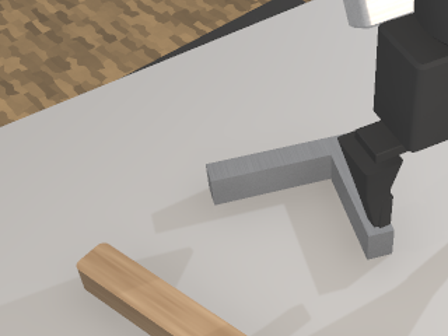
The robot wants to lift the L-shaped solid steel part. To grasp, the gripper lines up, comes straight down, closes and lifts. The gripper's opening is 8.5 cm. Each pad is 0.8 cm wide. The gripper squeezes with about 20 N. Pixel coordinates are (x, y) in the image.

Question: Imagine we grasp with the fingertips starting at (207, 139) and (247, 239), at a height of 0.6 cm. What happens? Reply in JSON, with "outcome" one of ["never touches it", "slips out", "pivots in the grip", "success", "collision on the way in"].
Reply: {"outcome": "success"}
